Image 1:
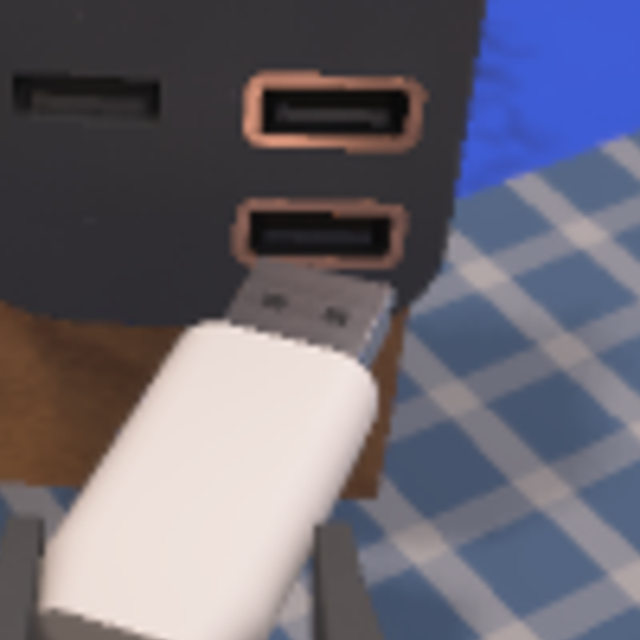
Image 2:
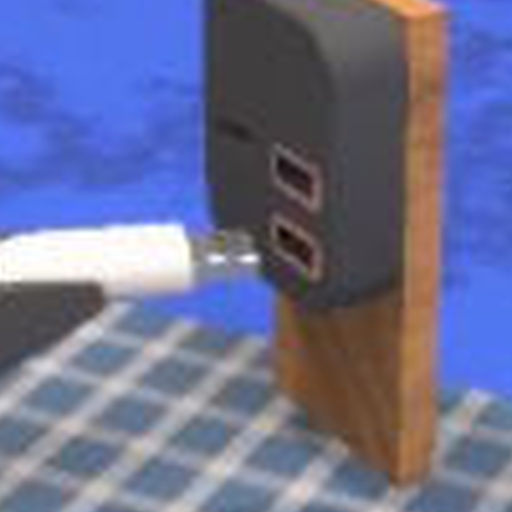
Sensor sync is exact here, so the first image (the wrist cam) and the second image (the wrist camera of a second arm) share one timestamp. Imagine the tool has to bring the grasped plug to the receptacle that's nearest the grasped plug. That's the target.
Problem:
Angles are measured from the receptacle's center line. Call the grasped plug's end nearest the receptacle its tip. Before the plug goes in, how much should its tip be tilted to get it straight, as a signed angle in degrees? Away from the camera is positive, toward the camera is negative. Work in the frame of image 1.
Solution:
-4°
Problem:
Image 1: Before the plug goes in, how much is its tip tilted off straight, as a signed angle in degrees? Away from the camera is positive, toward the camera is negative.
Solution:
+4°
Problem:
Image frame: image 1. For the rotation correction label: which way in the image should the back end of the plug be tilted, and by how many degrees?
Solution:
Right, 20°
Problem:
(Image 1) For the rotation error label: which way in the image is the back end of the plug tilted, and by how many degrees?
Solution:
Left, 20°
